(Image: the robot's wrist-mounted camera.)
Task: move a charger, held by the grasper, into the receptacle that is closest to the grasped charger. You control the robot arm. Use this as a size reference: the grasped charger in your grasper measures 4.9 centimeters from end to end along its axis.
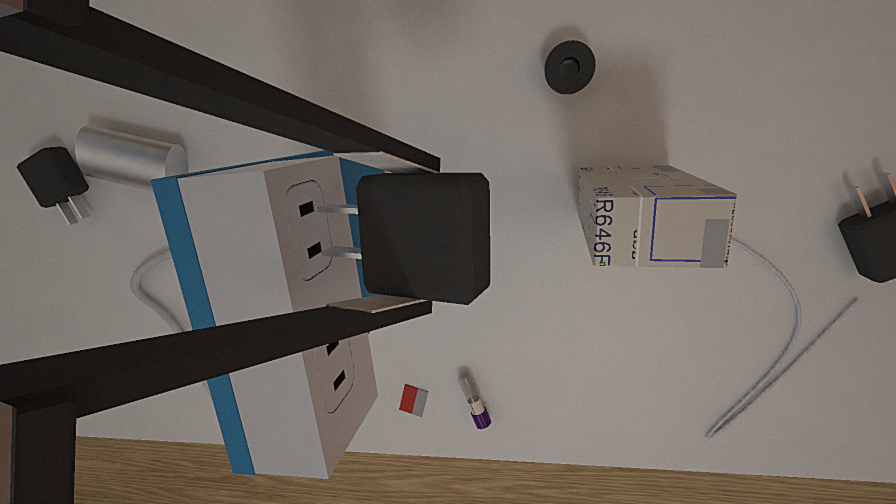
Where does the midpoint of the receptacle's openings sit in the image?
(310, 229)
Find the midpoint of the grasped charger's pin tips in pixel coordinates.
(325, 229)
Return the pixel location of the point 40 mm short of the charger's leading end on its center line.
(450, 236)
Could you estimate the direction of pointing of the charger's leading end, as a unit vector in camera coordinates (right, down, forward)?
[-0.91, -0.07, 0.41]
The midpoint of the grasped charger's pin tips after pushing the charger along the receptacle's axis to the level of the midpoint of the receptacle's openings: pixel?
(310, 230)
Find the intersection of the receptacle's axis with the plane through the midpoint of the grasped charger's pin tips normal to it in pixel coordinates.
(326, 228)
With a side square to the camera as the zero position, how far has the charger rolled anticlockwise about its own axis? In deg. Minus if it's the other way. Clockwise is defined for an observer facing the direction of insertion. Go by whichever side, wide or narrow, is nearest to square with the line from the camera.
12.6
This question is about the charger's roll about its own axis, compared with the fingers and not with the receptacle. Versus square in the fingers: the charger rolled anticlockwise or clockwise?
Anticlockwise
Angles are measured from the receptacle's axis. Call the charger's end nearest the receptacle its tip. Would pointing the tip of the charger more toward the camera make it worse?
No
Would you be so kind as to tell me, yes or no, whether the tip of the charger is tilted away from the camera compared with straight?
Yes
